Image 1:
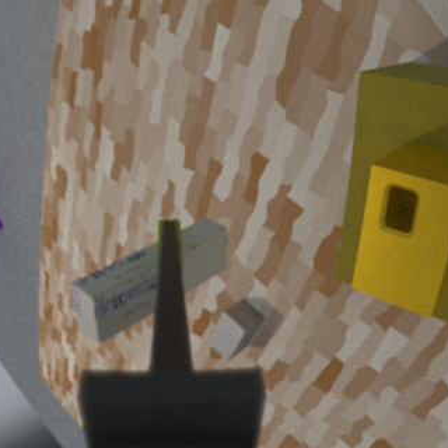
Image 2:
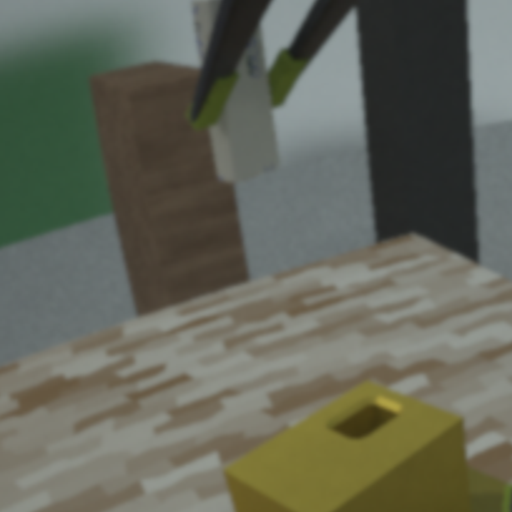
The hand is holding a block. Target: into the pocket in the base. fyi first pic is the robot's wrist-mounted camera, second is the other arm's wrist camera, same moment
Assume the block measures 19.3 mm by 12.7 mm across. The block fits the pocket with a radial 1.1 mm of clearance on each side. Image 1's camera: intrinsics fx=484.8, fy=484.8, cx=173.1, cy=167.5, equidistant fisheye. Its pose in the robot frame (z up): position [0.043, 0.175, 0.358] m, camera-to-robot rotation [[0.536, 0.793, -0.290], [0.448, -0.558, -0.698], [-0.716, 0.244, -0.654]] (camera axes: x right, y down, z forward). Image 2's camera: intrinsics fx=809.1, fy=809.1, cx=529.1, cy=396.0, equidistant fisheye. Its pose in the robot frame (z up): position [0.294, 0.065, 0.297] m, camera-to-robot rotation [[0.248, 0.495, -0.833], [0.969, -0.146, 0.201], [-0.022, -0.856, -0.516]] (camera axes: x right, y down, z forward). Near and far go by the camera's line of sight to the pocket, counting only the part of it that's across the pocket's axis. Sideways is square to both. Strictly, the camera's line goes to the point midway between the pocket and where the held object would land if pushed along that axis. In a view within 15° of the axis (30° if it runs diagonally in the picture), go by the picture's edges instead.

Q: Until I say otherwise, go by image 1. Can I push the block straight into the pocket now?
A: No. Move the block 32.6 mm down in the image and 29.9 mm towards the camera. Then guide it straight in.
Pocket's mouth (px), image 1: (399, 211)
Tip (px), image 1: (215, 243)
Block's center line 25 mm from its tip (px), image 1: (168, 269)
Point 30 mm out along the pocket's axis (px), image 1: (374, 233)
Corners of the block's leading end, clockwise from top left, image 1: (203, 216), (228, 226), (227, 270), (203, 259)
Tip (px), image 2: (249, 173)
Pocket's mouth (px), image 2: (365, 416)
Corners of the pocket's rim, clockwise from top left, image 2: (328, 424), (371, 397), (401, 409), (358, 437)
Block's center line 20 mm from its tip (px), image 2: (240, 116)
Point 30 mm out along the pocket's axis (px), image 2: (353, 339)
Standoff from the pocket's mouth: 81.6 mm
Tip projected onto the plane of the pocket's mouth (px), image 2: (285, 381)
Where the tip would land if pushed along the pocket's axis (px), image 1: (319, 186)
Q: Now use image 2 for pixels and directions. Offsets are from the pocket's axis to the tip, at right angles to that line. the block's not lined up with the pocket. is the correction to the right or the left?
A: to the right
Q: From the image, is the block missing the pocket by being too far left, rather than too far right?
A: Yes
